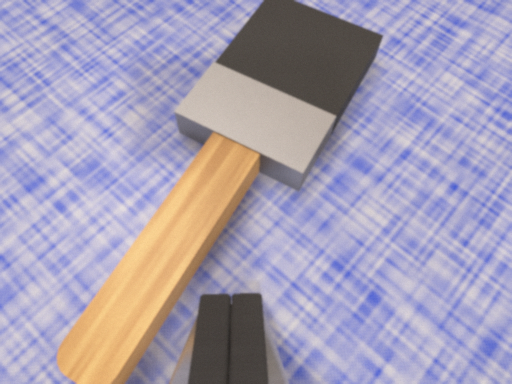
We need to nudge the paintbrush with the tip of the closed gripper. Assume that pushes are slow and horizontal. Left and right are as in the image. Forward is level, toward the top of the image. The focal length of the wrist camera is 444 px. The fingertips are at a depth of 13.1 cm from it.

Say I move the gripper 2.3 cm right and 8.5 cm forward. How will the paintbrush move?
It slides, and turns counterclockwise by about 25° (seen from above).

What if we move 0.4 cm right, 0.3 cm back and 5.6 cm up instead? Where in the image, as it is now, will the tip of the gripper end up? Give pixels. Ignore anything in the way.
(245, 256)

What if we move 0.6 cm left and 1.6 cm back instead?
(208, 365)

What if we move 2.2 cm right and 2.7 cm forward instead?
(301, 224)
